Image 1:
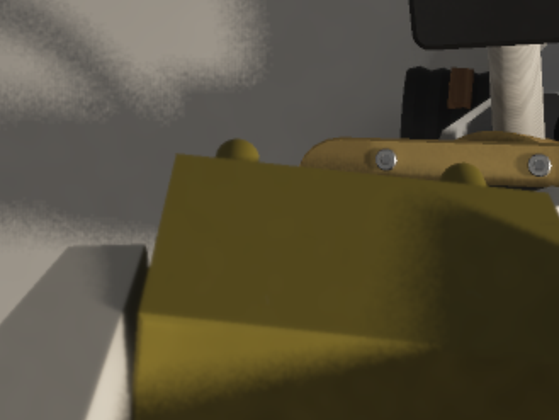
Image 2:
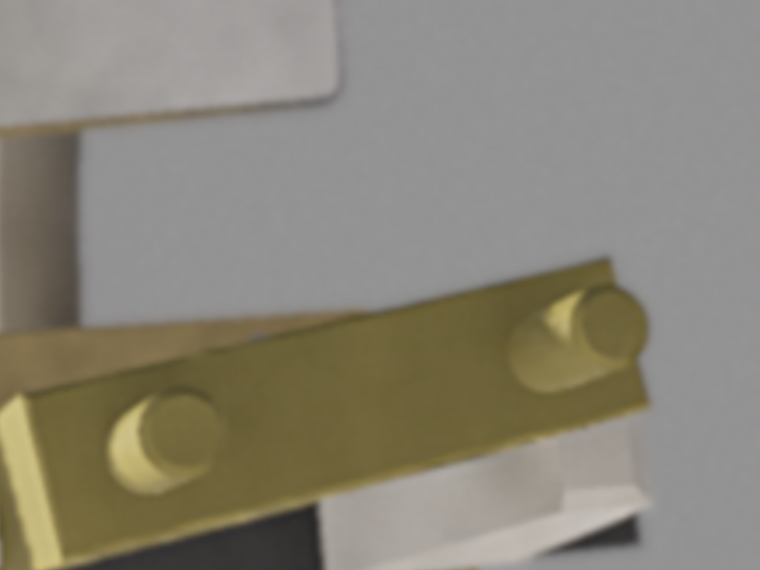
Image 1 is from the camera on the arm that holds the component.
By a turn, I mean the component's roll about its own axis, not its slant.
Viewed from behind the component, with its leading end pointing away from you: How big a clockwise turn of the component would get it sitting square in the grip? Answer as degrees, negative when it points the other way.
-9
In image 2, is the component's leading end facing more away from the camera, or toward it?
Toward
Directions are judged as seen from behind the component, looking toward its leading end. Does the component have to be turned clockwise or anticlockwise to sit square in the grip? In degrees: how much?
Anticlockwise, 9°
